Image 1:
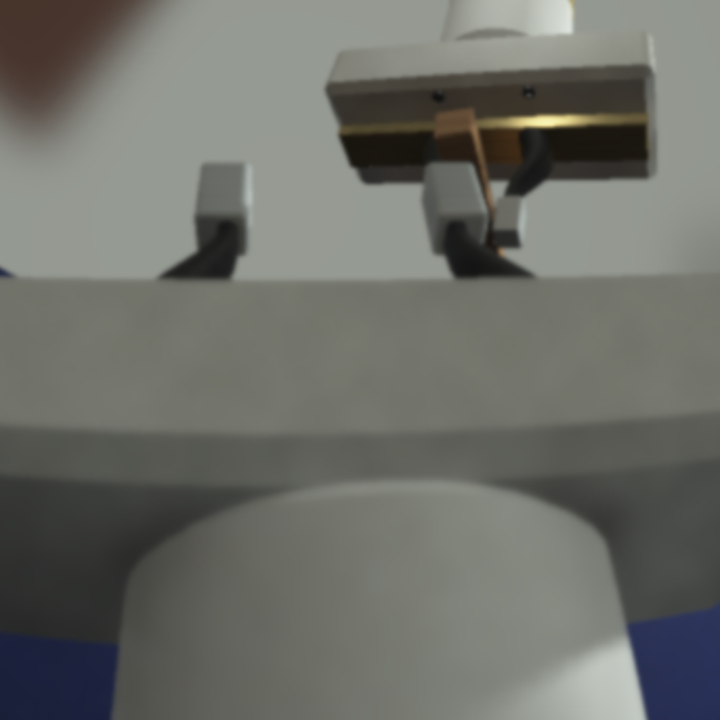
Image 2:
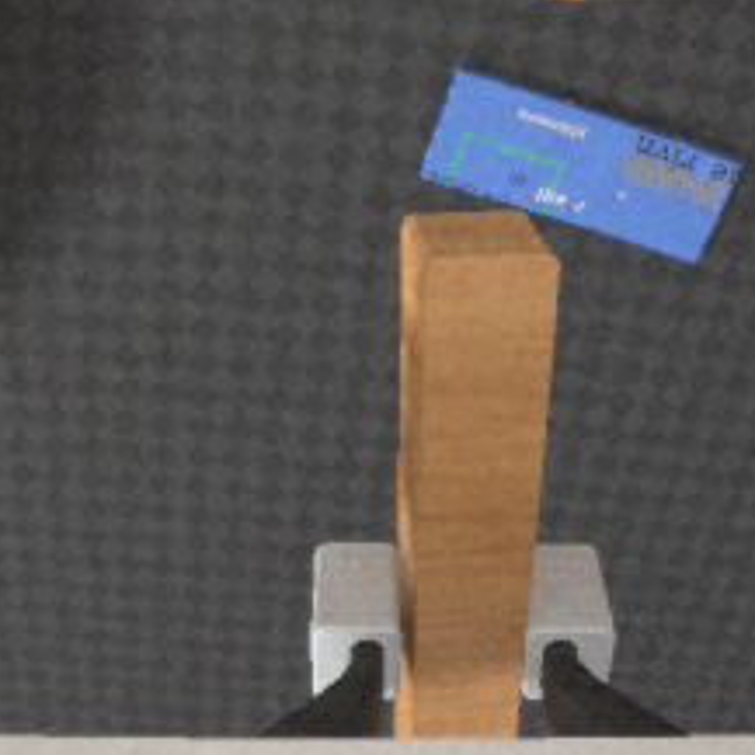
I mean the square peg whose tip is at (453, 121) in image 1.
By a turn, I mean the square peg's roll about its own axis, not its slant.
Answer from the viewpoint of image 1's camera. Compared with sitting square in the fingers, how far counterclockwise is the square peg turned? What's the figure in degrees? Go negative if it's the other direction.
8.2
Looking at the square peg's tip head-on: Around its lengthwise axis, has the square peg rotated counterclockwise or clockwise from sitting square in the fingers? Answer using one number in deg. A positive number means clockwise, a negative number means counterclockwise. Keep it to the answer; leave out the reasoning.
-8.2
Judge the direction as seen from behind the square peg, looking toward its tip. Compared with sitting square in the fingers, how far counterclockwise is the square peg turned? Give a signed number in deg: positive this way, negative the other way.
-8.2
